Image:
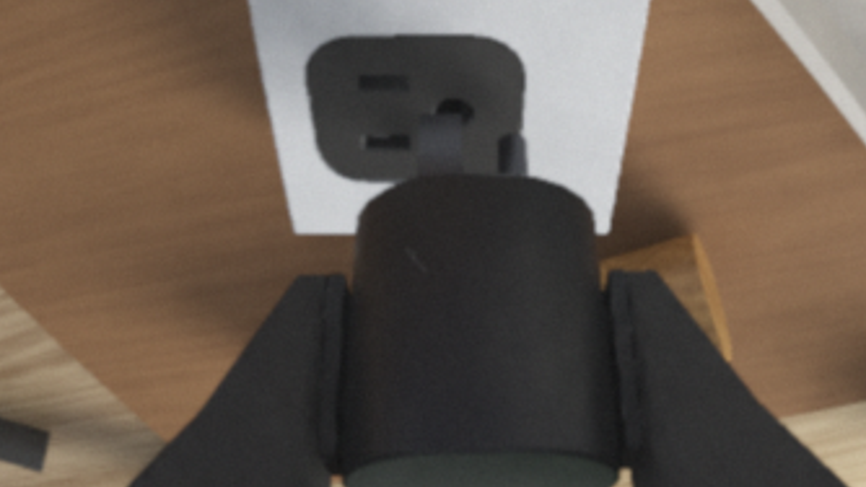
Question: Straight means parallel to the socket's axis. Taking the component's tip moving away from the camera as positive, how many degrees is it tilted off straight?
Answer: -7°
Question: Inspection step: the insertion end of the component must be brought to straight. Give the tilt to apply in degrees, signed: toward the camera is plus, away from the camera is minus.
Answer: -7°
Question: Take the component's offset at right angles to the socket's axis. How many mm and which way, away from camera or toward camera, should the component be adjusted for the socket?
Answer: 2.0 mm toward the camera.
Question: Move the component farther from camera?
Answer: No
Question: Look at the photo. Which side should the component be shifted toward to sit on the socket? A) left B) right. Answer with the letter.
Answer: A
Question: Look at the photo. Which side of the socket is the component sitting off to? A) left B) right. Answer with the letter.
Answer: B
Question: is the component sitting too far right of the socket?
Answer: yes
